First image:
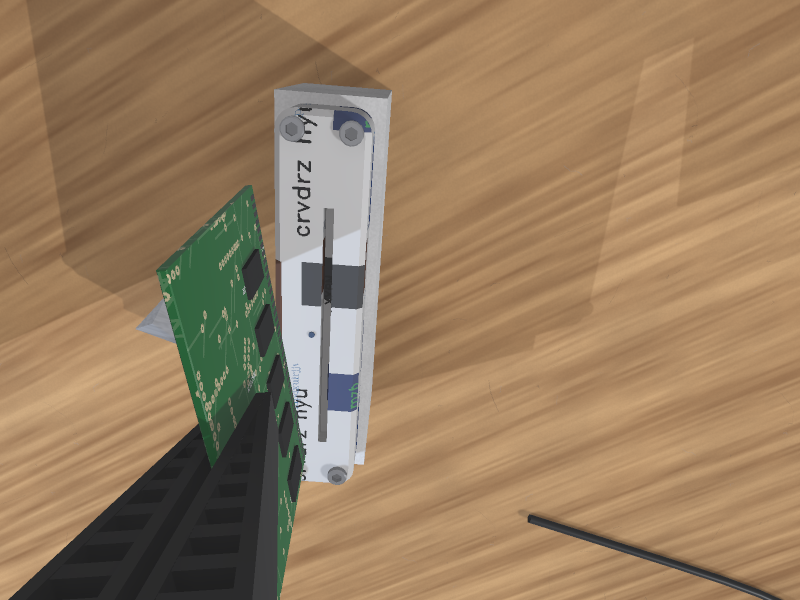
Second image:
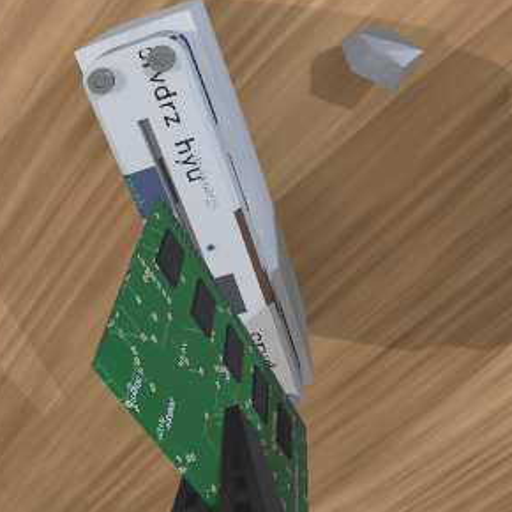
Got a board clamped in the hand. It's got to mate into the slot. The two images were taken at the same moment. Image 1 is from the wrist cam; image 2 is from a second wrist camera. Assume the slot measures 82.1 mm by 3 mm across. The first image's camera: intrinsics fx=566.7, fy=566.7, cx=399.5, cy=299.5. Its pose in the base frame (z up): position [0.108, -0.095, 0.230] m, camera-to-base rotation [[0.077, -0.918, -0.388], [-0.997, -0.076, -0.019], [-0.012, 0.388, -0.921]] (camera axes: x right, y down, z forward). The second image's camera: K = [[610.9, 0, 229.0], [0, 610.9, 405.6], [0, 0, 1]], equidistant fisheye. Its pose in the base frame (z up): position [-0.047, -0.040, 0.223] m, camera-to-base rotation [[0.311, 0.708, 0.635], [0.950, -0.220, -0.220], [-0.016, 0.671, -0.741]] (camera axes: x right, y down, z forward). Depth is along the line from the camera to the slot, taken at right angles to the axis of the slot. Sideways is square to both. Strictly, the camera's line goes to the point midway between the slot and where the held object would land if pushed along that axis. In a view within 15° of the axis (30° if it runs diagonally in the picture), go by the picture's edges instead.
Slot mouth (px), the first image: (325, 335)
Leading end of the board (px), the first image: (278, 334)
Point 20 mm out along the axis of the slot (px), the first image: (315, 366)
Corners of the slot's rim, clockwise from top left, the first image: (323, 209), (334, 210), (326, 441), (317, 440)
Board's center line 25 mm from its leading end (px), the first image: (261, 383)
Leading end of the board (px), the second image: (241, 325)
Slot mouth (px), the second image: (196, 251)
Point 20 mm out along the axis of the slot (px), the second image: (191, 287)
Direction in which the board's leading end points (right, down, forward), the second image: [0.06, -0.69, 0.73]
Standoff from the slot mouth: 25 mm
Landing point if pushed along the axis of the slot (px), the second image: (241, 276)
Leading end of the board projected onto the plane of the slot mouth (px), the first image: (295, 298)
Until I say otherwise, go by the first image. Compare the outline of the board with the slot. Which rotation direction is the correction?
Clockwise
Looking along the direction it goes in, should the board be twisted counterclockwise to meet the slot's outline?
No.
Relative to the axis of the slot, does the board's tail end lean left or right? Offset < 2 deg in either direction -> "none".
Right
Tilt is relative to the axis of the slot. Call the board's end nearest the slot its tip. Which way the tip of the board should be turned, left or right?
It should be turned to the right.
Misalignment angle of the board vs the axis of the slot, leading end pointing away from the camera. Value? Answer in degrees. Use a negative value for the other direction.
1
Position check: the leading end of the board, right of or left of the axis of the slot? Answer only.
Left
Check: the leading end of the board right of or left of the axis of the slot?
Left
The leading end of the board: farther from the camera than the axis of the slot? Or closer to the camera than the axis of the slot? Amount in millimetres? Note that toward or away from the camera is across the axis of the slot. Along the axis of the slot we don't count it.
Closer, 8 mm
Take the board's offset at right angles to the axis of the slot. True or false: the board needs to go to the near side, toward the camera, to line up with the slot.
False
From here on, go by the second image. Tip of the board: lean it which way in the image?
Left
